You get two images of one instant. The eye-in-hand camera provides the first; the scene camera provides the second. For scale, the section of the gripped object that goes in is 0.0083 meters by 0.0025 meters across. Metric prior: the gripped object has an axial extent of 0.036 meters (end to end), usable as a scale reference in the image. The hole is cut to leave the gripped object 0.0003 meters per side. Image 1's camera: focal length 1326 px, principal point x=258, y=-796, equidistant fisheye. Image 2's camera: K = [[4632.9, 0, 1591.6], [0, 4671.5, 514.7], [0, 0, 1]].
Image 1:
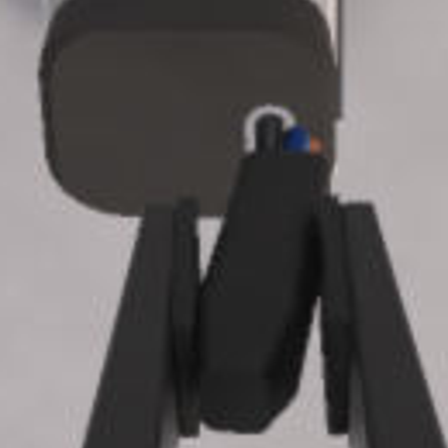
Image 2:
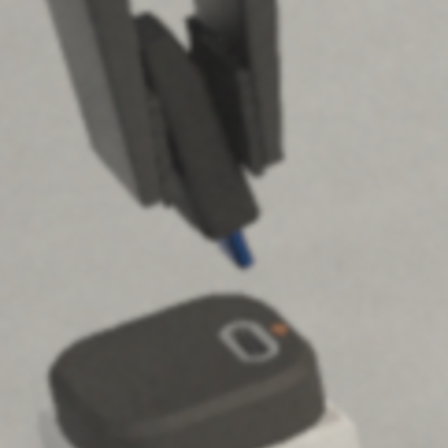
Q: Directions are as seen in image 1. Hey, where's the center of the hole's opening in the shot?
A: x=270, y=145
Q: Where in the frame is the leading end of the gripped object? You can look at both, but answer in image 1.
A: x=296, y=156
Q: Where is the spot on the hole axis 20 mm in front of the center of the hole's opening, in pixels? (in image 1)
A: x=274, y=257
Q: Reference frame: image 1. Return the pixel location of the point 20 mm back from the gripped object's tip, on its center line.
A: x=265, y=279
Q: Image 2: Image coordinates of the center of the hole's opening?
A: x=249, y=341
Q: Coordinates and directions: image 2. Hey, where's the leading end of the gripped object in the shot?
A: x=237, y=256
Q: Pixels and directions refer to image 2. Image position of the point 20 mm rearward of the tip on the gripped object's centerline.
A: x=186, y=133
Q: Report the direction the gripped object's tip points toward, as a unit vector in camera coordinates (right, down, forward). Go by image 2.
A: [0.15, 0.76, 0.64]
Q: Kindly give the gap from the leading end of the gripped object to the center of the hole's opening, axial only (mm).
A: 9.7
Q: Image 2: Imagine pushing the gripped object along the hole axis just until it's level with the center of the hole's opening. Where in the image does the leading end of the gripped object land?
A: x=250, y=319
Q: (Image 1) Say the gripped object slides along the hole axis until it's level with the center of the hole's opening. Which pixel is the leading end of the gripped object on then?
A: x=293, y=107
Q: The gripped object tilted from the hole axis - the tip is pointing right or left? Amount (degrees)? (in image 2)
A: 9° right
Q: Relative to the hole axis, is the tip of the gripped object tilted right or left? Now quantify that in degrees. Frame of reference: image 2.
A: 9° right
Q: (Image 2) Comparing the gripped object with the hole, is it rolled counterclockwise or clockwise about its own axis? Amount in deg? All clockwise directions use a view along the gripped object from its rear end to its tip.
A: 0°
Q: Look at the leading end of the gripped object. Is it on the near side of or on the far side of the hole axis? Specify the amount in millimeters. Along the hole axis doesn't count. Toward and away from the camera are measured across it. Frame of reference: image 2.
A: 5.7 mm to the far side
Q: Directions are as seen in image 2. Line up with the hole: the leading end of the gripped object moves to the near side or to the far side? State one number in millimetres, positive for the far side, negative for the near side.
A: -5.7
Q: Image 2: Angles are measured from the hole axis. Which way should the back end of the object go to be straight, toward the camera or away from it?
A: Away from the camera, by 3°.
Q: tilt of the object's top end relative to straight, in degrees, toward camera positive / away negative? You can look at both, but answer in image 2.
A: +3°
